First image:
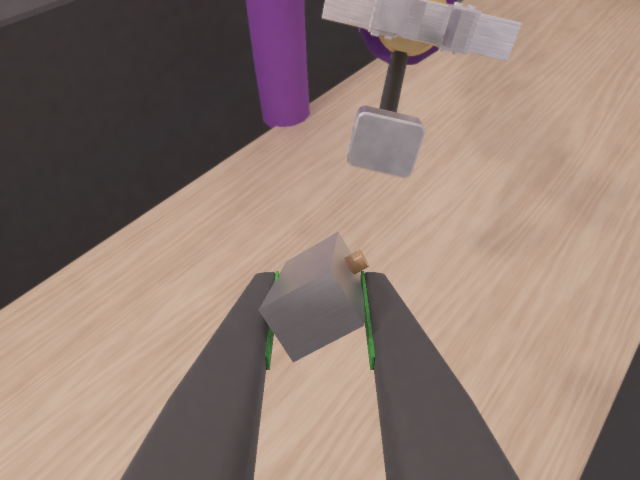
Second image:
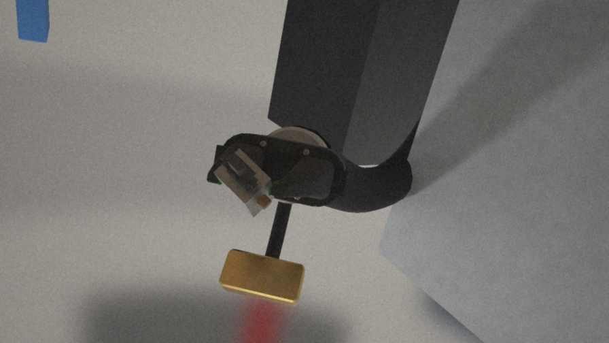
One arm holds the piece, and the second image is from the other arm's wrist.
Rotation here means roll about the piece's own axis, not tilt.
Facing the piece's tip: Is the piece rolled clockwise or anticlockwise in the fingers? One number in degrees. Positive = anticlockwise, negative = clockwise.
-31
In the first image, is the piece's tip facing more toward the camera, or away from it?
away
